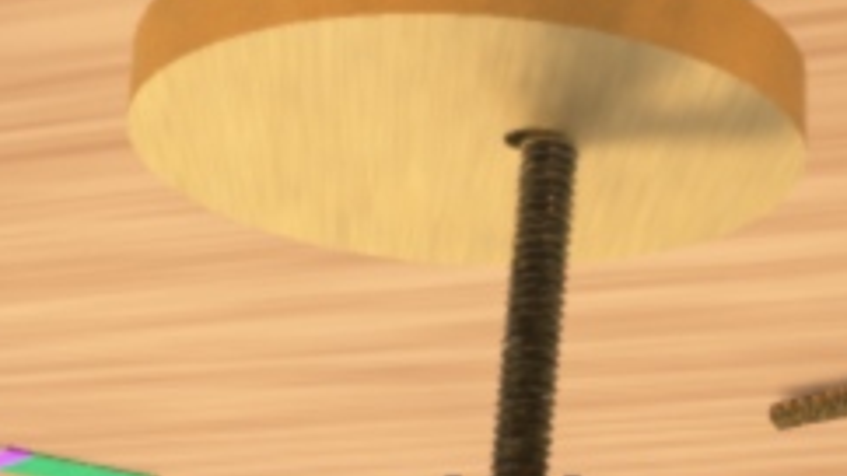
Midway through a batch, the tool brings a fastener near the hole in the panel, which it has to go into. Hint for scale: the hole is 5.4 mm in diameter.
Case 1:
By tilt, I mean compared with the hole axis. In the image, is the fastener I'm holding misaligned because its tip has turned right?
Yes
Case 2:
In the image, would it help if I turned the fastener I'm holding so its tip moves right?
No
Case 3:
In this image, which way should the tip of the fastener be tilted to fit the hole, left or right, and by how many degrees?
Left, 3 degrees
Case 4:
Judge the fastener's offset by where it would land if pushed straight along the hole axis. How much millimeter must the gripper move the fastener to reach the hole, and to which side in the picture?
1.2 mm to the left
